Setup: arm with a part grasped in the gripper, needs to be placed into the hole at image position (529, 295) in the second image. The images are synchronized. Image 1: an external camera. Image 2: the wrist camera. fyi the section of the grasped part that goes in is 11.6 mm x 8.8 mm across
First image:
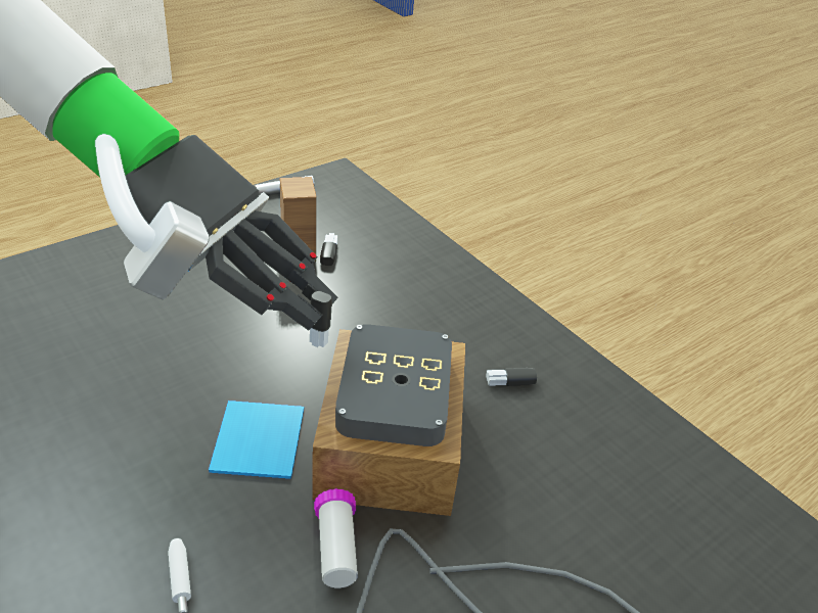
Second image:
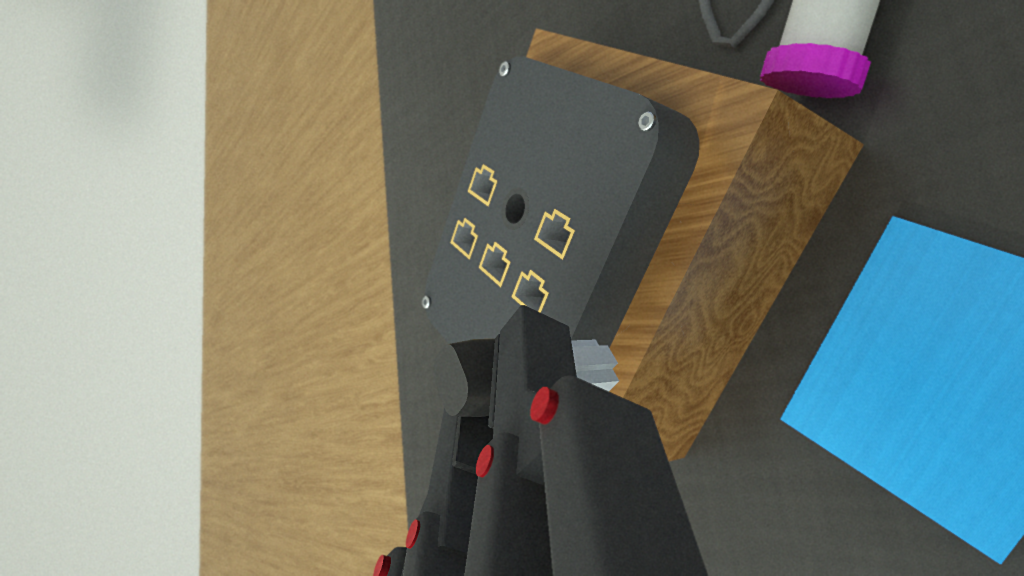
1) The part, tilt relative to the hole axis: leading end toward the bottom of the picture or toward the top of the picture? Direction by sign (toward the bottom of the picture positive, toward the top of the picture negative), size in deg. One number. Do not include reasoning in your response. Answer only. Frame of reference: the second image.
-1
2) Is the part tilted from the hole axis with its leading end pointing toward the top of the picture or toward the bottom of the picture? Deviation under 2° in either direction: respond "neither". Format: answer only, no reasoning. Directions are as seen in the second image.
neither
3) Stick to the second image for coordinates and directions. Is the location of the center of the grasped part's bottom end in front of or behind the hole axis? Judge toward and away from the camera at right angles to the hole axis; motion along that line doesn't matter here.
In front
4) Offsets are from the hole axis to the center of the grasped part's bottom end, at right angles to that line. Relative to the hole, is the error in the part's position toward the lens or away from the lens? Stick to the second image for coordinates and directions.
Toward the lens
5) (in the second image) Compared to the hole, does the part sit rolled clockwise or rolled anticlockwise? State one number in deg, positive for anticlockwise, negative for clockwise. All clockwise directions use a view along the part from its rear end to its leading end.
-20
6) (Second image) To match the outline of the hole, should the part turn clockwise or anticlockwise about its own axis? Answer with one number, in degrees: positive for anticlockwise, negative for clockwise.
+20
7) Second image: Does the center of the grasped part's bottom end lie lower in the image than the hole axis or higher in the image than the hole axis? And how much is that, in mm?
Lower, 18.7 mm
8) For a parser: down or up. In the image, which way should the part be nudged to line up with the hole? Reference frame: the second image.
up
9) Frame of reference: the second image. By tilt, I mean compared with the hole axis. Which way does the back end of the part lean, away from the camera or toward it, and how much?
Away from the camera, 3 degrees.
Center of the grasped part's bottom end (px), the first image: (318, 342)
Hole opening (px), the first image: (375, 357)
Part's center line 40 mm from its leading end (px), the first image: (321, 297)
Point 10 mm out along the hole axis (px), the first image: (376, 347)
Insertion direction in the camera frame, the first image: [-0.08, 0.77, 0.63]
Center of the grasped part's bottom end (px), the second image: (599, 368)
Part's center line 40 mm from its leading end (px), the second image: (451, 379)
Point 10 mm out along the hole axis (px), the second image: (503, 293)
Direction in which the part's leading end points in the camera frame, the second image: [0.80, 0.03, 0.60]
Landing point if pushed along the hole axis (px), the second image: (628, 366)
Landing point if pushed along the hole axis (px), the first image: (318, 353)
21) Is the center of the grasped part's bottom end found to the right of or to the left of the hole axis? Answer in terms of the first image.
Left
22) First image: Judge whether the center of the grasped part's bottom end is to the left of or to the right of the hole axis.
Left
